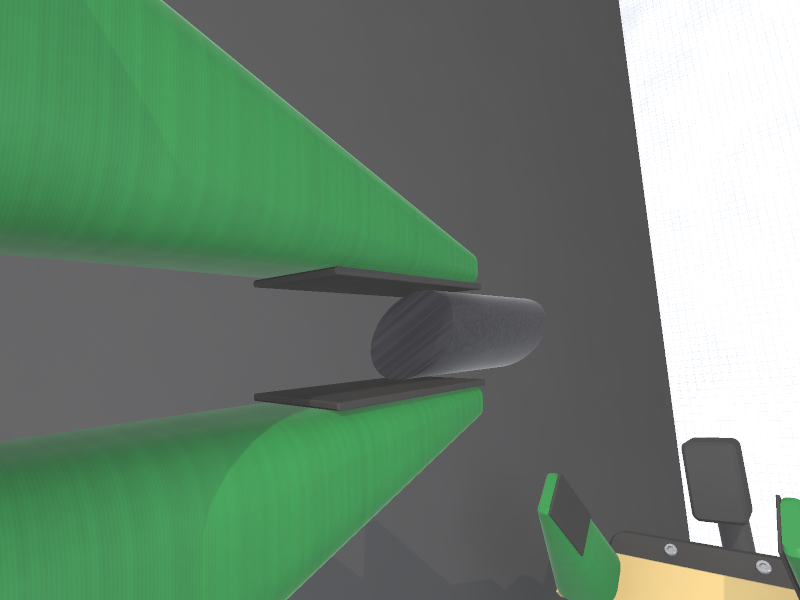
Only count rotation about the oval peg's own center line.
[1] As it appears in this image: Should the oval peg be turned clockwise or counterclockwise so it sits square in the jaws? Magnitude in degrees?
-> Clockwise, 30 degrees
